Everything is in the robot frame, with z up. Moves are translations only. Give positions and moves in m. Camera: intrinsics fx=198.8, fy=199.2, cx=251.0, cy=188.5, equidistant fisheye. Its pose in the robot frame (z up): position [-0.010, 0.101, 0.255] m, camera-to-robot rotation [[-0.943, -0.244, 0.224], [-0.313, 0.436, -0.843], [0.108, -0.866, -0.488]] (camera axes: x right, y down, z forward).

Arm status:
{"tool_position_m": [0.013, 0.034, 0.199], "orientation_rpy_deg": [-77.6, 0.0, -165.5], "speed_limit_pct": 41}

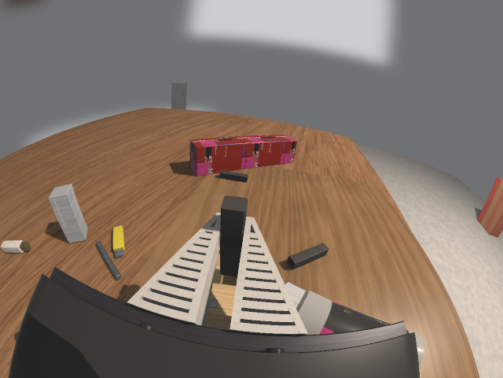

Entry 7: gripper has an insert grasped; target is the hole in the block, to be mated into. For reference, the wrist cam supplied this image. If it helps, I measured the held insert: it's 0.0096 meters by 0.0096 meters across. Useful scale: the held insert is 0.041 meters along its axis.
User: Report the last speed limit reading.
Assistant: 41%
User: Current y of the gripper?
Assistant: 0.034
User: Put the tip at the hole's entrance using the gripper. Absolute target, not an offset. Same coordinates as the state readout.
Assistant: [0.013, 0.034, 0.191]
